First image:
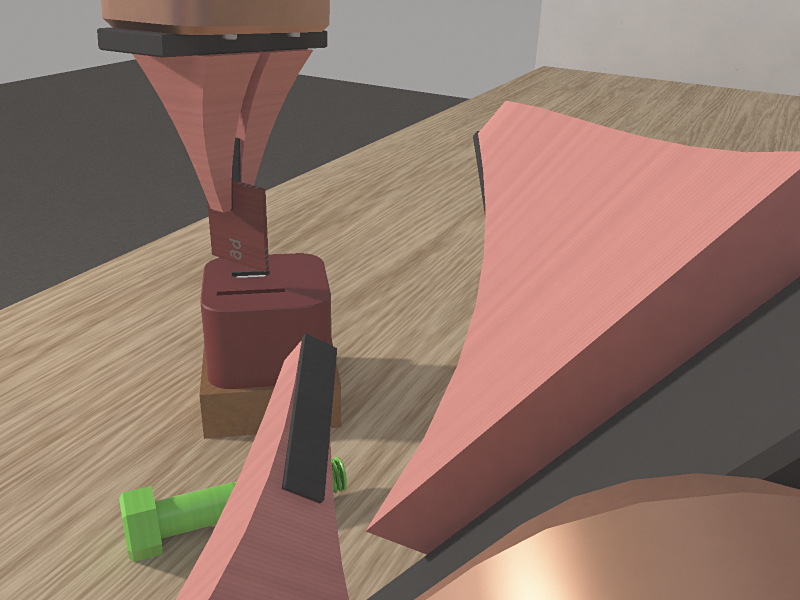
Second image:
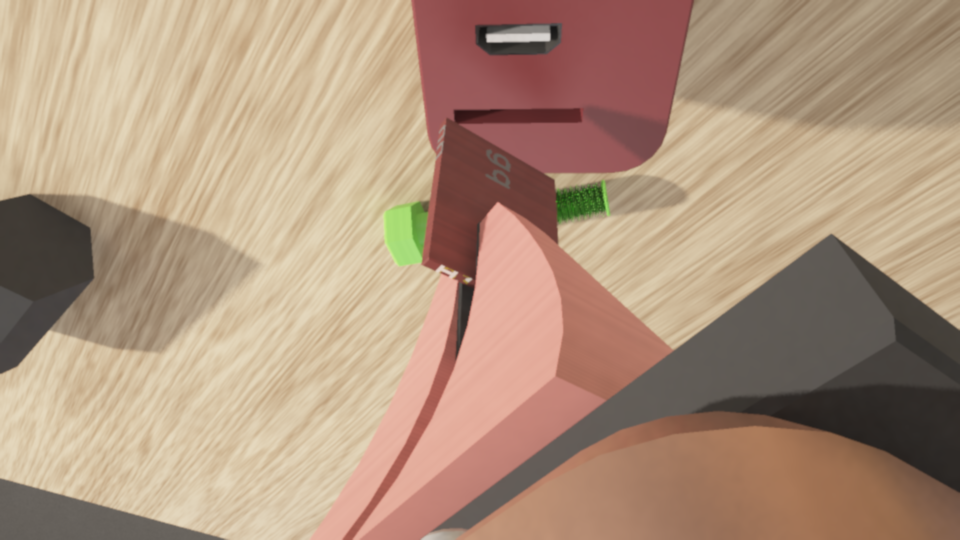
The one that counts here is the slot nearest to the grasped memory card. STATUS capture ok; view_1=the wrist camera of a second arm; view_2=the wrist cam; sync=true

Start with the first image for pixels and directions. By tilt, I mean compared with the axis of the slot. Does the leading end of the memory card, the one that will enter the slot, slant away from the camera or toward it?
away

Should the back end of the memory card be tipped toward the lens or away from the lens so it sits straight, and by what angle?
Away from the lens, 5°

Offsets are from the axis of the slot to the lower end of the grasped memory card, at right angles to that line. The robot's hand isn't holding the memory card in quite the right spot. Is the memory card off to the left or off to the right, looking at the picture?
It's off to the left.

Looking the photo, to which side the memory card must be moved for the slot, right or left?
Right

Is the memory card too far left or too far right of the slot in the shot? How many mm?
Left, 3.2 mm

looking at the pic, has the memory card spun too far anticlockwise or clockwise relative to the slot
clockwise

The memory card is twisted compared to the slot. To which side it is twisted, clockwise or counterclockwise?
Clockwise

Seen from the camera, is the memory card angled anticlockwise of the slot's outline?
No
